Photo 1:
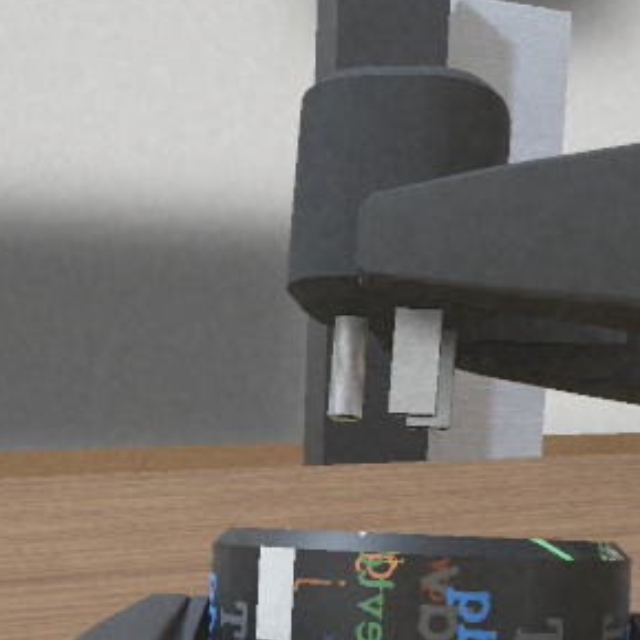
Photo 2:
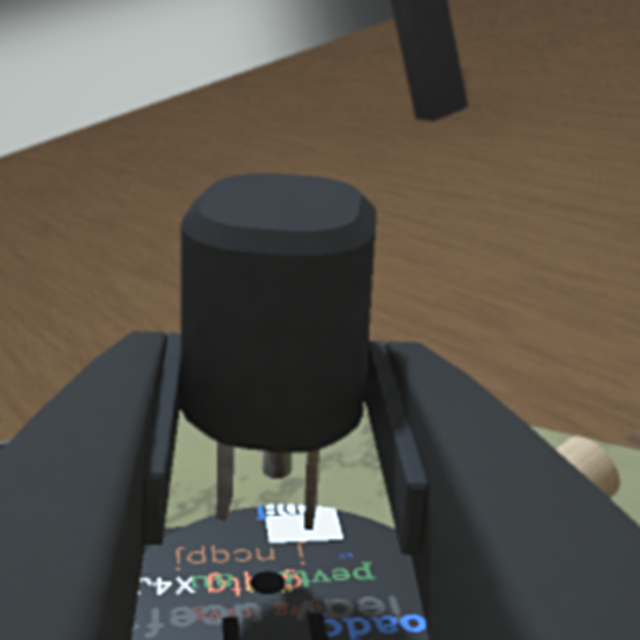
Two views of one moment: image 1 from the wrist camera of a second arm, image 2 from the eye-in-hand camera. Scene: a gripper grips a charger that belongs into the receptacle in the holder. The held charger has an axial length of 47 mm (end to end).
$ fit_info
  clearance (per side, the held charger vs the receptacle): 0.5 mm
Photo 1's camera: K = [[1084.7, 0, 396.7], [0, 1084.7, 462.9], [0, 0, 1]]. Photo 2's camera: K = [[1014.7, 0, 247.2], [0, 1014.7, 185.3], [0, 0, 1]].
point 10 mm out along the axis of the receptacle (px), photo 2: (271, 550)
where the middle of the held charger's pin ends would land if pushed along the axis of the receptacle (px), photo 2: (271, 582)
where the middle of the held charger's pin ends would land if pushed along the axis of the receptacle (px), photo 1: (380, 532)
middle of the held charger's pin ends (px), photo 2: (271, 493)
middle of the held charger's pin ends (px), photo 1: (384, 421)
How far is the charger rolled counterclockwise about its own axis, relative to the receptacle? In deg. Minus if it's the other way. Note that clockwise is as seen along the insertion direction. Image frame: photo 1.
-12.7
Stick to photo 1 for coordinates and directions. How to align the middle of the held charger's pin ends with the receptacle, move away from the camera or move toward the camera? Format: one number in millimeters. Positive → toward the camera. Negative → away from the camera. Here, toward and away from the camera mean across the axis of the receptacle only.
+0.5
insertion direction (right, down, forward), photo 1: [-0.04, 1.00, -0.06]
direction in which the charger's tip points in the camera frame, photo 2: [-0.02, 0.95, 0.30]
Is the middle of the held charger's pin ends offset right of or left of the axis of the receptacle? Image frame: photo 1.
left
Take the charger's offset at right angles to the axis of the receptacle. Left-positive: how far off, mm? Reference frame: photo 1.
5.9 mm
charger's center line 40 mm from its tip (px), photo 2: (279, 247)
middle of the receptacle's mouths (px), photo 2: (271, 607)
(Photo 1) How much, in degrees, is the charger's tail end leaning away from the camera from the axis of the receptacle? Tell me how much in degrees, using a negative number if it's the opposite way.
+1.5
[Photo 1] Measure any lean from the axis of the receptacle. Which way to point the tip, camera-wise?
Away from the camera.
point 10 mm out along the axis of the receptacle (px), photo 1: (425, 463)
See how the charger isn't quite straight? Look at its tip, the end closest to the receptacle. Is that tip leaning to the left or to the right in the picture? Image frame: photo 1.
Left
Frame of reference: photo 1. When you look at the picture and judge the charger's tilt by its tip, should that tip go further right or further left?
The tip should go further right.
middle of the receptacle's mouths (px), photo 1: (422, 534)
